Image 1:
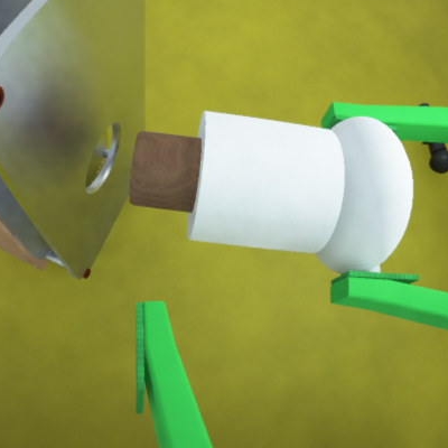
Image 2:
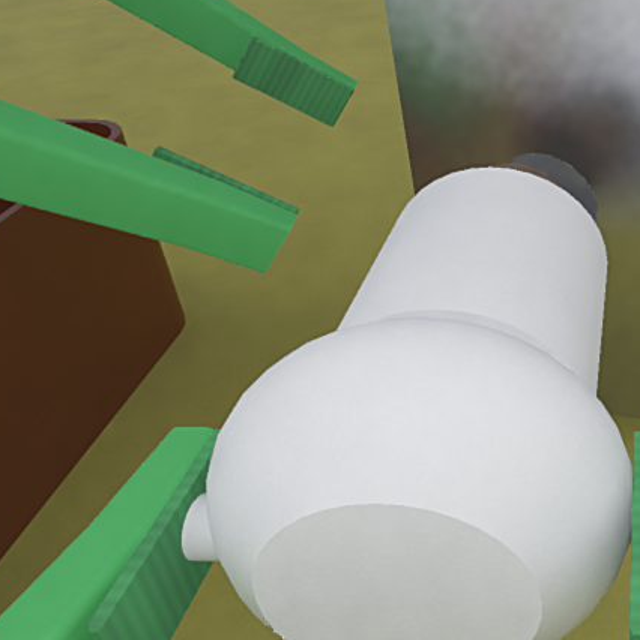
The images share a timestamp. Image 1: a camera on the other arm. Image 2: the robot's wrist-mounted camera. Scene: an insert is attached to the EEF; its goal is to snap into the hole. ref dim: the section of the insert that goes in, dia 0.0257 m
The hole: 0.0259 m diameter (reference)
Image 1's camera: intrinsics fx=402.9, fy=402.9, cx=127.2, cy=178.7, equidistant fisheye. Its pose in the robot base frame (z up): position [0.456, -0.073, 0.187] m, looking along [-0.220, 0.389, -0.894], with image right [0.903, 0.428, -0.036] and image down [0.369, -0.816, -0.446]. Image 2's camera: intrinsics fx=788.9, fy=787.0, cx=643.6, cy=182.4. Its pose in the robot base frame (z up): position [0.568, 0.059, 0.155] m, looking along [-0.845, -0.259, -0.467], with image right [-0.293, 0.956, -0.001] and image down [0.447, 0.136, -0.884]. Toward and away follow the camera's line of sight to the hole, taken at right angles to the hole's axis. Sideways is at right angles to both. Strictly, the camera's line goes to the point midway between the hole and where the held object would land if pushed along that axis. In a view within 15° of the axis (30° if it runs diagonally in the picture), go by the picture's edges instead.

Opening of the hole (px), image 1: [104, 158]
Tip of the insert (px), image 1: [134, 167]
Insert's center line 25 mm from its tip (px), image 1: [206, 176]
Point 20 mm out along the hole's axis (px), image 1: [154, 178]
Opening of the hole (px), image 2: [545, 204]
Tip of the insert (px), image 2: [515, 210]
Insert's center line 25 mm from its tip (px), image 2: [497, 272]
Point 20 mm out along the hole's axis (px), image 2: [509, 246]
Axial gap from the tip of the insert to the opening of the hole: 12.9 mm
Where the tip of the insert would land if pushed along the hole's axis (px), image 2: [538, 185]
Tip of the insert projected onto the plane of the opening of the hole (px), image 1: [101, 154]
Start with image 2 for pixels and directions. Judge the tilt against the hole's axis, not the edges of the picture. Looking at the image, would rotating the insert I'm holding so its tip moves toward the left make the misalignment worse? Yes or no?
Yes
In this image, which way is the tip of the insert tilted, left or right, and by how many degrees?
Left, 13 degrees
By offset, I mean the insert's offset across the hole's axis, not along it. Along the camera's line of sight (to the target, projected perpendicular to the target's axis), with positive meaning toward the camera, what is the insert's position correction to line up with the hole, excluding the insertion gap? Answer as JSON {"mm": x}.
{"mm": -3.2}
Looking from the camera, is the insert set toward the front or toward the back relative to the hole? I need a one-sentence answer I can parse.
It is set toward the front.
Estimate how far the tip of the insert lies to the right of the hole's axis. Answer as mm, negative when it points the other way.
-4.3
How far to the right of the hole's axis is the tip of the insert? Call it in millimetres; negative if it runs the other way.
-4.3
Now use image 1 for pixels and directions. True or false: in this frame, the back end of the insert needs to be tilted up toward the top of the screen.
False
